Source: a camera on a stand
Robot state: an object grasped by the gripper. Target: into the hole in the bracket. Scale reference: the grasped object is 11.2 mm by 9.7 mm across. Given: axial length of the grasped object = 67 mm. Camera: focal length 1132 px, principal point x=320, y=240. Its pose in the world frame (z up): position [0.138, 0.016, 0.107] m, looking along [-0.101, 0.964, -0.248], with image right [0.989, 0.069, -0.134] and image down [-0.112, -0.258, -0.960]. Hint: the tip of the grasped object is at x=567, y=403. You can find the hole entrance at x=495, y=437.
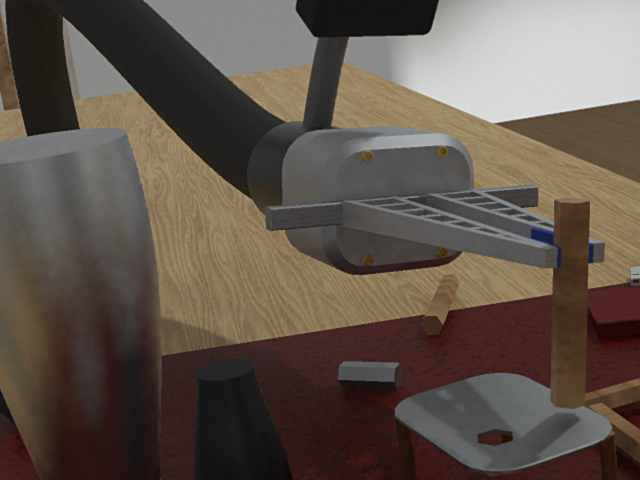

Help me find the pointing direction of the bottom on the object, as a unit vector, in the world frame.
[-0.11, -0.08, -0.99]
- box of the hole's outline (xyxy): [477, 429, 513, 445]

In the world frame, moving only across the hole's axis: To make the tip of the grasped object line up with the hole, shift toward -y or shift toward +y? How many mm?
-y, 11.5 mm

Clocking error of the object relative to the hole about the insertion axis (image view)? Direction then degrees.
CCW 15 deg

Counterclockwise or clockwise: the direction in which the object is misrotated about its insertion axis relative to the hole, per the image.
counterclockwise
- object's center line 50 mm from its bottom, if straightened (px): x=554, y=256

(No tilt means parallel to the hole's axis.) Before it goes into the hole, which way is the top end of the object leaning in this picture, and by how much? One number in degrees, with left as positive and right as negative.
-6°

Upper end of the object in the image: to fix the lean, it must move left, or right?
left
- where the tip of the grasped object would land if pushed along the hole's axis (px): x=568, y=415

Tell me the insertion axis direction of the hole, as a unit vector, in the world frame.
[0.00, 0.00, -1.00]
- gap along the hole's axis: 4.1 mm

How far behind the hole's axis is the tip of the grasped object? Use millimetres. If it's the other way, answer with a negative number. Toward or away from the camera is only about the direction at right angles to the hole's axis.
13.2

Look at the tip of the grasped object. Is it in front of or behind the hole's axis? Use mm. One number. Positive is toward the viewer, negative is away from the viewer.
-13.2
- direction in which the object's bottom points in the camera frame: [0.02, 0.98, 0.18]
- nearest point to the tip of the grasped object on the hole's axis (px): x=493, y=425
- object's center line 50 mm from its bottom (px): x=570, y=253

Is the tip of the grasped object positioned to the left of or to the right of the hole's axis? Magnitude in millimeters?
right, 24.0 mm

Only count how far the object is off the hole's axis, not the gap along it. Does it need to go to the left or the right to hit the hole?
left

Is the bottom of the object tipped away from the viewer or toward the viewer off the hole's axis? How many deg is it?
toward, 5°

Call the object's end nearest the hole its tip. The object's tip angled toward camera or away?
toward

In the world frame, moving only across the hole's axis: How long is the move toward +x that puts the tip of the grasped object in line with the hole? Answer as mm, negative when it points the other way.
-24.8
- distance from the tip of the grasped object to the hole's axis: 27.4 mm
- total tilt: 8°
